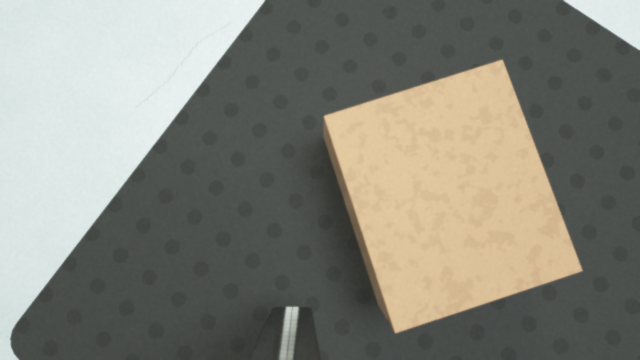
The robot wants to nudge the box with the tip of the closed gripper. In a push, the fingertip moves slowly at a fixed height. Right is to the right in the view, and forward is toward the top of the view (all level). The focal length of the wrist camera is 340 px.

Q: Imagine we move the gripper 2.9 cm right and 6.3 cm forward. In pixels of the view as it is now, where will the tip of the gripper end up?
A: [371, 134]

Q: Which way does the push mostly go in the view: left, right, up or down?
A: up

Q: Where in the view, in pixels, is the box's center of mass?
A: [434, 193]

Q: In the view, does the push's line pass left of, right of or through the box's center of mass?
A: Left of it

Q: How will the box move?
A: It slides, and turns clockwise by about 25° (seen from above).

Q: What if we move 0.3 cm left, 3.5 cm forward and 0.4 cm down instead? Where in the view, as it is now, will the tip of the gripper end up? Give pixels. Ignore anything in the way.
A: [285, 210]

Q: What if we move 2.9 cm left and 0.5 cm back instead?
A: [211, 326]

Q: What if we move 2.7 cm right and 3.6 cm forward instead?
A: [367, 208]

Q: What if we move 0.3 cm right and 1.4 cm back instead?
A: [301, 352]
